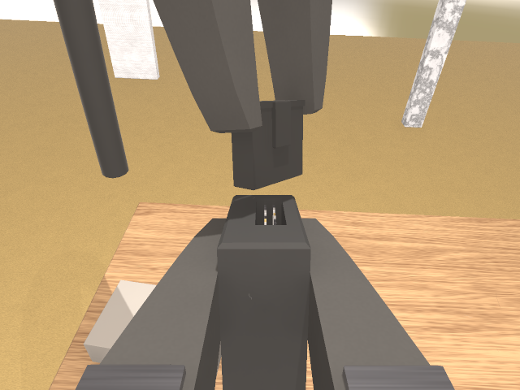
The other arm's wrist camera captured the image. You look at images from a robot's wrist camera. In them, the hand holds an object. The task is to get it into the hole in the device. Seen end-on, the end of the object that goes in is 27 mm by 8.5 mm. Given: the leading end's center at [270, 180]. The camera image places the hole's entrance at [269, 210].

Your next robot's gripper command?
Roll the object 39° counterclockwise, as seen from its tail end. Move the object 7.6 mm to the near side. Then slide it straight in.

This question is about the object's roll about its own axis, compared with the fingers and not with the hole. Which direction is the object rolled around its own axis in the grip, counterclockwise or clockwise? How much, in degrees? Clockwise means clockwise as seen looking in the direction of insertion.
0°
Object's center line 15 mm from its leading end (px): [269, 136]
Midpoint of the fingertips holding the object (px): [271, 122]
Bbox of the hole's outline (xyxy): [254, 198, 286, 225]
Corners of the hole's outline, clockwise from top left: [256, 198], [281, 198], [286, 225], [254, 225]
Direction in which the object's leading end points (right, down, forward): [0.02, 0.96, 0.27]
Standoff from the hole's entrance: 8.2 mm
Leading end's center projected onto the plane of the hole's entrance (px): [270, 203]
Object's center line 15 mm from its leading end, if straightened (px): [270, 136]
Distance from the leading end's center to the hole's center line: 7.6 mm
